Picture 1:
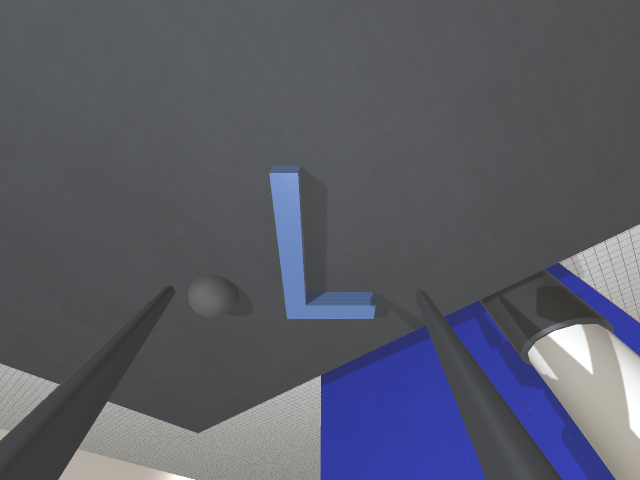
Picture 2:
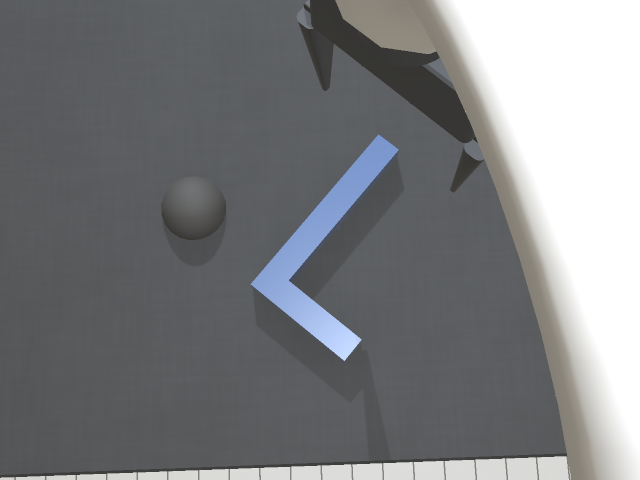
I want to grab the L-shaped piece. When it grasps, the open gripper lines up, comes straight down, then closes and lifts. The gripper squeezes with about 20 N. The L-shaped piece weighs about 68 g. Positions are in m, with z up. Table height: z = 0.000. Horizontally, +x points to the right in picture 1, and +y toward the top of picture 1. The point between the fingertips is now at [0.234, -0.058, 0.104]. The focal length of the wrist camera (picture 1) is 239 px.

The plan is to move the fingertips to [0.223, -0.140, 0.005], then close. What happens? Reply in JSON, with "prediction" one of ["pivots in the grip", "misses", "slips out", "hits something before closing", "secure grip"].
{"prediction": "secure grip"}

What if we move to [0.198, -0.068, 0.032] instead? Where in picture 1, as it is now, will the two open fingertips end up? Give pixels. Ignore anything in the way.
[181, 228] and [329, 230]

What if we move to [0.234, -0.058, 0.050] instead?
[219, 227] and [387, 230]

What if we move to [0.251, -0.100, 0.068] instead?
[250, 297] and [411, 300]

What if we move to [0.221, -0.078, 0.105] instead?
[159, 322] and [380, 325]

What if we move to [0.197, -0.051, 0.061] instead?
[145, 227] and [329, 231]

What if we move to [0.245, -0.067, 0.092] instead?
[215, 286] and [426, 290]

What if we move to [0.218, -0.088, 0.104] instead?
[161, 333] and [370, 336]
